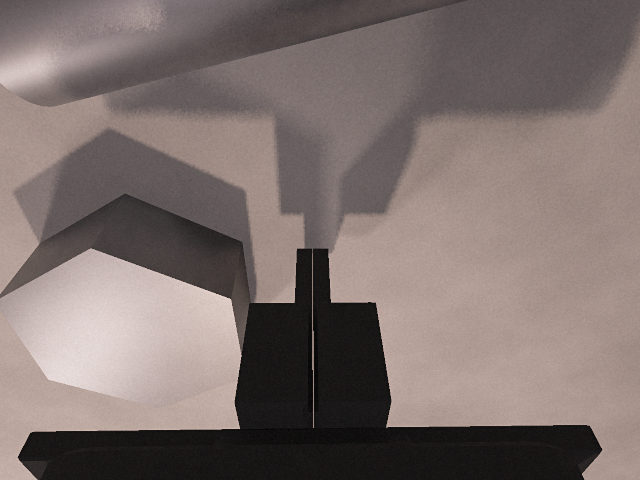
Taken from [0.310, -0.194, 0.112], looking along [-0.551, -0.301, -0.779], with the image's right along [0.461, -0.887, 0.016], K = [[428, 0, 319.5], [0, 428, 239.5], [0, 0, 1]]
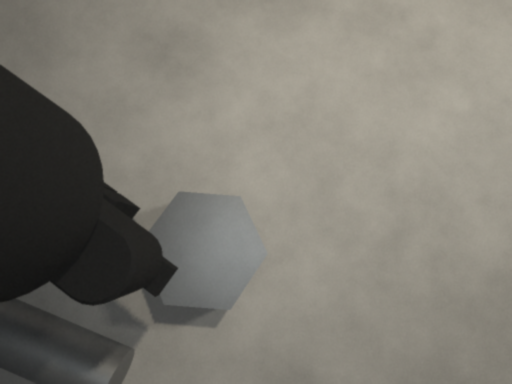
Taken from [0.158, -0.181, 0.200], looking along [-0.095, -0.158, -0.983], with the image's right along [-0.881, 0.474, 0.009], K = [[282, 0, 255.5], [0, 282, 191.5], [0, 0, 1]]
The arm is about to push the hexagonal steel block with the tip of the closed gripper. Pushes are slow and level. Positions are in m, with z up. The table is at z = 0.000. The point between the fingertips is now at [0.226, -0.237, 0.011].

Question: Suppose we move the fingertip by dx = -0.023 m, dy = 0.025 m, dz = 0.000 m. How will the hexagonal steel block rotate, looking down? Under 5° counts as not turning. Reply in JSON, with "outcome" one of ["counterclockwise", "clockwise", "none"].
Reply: {"outcome": "none"}
